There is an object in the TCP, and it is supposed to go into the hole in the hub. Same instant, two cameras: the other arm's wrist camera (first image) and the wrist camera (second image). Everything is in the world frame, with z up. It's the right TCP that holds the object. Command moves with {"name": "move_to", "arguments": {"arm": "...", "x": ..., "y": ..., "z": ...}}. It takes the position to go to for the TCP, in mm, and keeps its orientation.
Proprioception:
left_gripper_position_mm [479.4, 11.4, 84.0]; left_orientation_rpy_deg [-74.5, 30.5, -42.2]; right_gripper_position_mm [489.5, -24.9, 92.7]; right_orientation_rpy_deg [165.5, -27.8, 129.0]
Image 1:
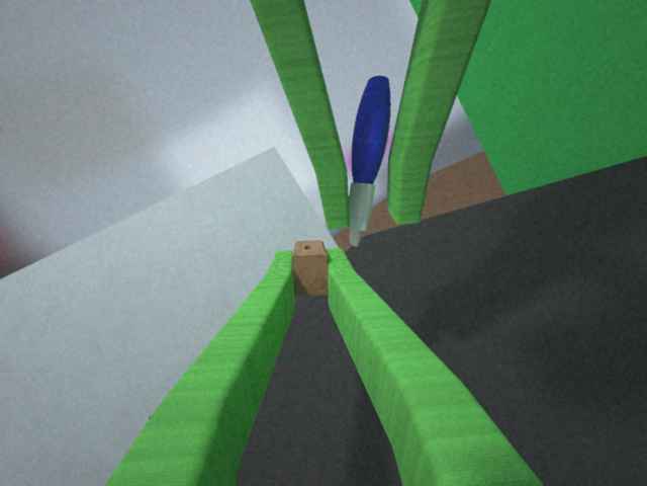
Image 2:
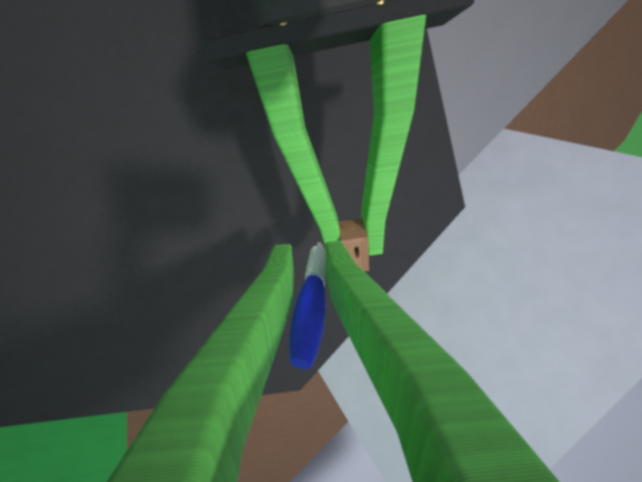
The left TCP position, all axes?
[479.4, 11.4, 84.0]
